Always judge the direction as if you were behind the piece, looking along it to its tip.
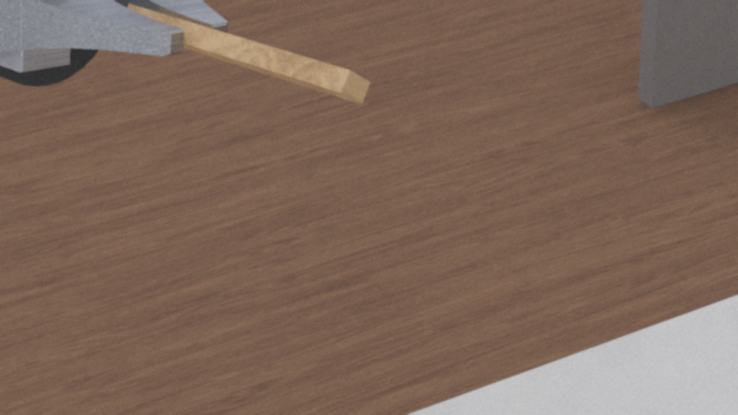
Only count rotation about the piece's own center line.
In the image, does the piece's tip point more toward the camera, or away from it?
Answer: Toward
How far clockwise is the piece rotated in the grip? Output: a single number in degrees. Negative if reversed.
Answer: -26
